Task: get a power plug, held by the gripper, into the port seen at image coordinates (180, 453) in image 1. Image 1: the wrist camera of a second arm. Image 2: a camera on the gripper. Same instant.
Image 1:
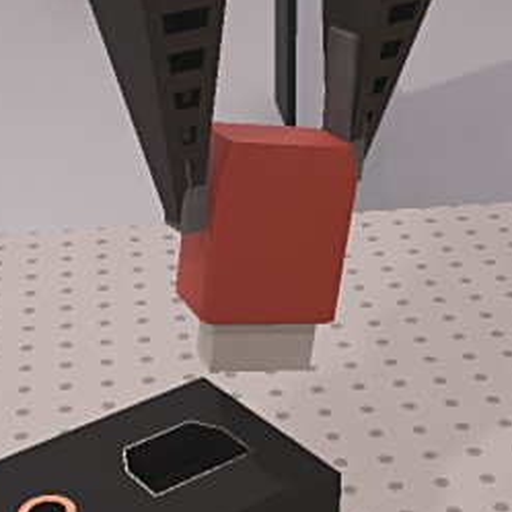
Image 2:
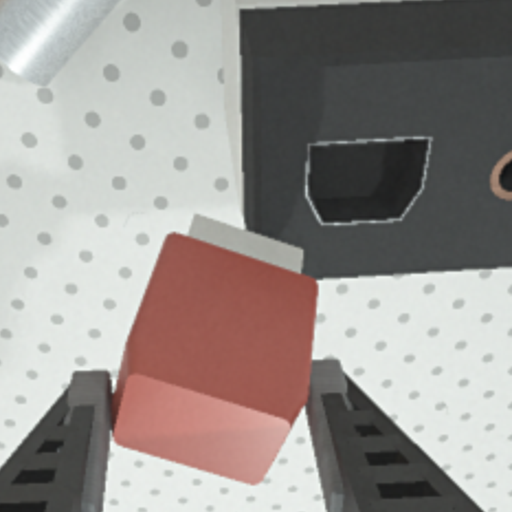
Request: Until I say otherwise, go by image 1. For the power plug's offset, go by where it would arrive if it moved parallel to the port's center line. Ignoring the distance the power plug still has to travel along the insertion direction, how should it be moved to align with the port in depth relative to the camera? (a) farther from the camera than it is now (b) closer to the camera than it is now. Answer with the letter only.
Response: b

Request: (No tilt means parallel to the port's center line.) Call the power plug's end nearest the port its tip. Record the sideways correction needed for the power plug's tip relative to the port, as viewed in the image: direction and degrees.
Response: Right, 8.4°

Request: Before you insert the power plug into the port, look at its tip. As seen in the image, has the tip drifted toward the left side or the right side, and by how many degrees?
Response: The left side, 8.4 degrees

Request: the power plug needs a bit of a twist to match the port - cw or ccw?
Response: ccw

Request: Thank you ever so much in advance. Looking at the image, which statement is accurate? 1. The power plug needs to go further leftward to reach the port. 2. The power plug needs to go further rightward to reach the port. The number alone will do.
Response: 1

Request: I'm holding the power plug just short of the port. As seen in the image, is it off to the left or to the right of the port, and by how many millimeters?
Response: To the right, 13.6 mm

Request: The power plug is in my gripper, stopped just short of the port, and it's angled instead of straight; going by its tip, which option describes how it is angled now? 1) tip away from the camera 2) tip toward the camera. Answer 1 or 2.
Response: 2
